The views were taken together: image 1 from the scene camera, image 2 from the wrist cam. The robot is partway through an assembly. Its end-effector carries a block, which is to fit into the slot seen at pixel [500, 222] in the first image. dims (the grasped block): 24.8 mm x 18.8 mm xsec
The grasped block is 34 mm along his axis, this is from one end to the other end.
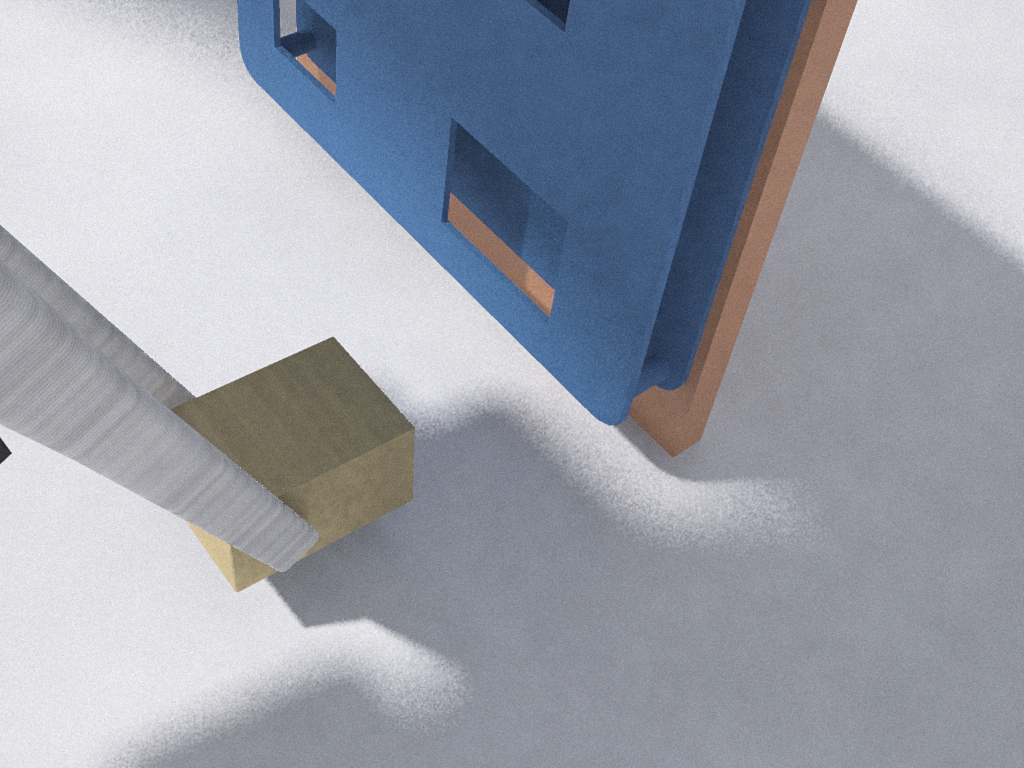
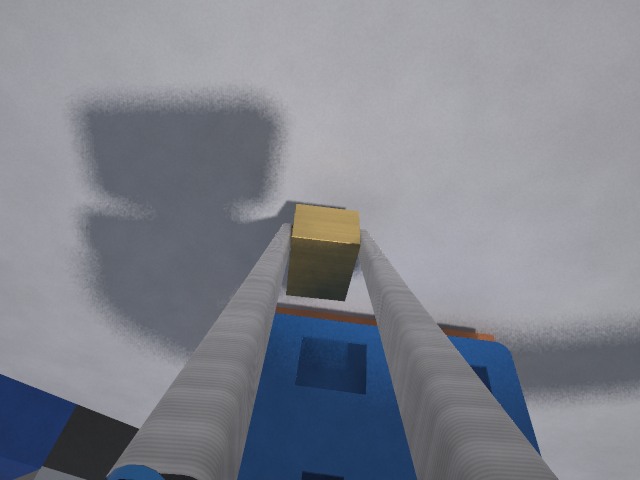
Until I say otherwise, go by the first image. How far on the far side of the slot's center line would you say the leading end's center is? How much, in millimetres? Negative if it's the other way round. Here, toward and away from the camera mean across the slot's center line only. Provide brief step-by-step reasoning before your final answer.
The first image: leading end at (373, 417), slot at (500, 222)
The second image: leading end at (316, 281), slot at (332, 363)
Let g be the gap along the axis, d the offset away from the first image's camera, and s the offset downward in the first image
s ≈ 20.1 mm
In the first image it looks 33.9 mm out along the axis: 0.86 g + 0.51 d - 0.02 s = 33.9
In the second image it looks 31.6 mm out along the axis: 0.48 g + 0.77 d + 0.42 s = 31.6
Solving: g = 35.0 mm, d = 8.3 mm
=> 8.3

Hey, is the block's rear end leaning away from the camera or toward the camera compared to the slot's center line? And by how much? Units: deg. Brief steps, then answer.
If it were straight, the block would be seen about 68° from end-on
It's seen about 69° from end-on
Its rear end leans 69 - 68 = 1° away from the camera, so its leading end points toward the camera
=> 1 deg away

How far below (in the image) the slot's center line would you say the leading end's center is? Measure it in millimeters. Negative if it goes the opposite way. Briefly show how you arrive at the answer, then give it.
Leading end at (373, 417), slot at (500, 222)
Gap along the axis ≈ 35.3 mm
Pushed straight in, it lands at (531, 332)
Its miss has a component of 111.6 px down in the image
Scale that way ≈ 5.56 px/mm
Offset = 111.6 / 5.56 = 20.1 mm
=> 20.1

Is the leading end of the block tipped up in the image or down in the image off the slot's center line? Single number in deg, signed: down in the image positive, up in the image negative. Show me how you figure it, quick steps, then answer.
Leading end at (373, 417)
20 mm back along its center line: (270, 468)
If it were straight, that would be at (274, 472)
The difference has a component of 5.0 px up in the image
At about 6.1 px/mm, that's 5.0 / 6.1 = 0.8 mm
Its rear end leans asin(0.8 / 20) = 2° that way, so its leading end points down in the image
=> 2

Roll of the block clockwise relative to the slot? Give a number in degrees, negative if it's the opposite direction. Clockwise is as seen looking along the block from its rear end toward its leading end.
-4
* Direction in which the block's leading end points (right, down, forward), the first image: [0.80, -0.40, 0.45]
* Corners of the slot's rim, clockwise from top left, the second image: (302, 335), (366, 343), (366, 394), (294, 385)
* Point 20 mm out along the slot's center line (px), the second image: (337, 340)
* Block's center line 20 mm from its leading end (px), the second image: (322, 249)
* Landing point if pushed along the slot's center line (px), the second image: (311, 327)
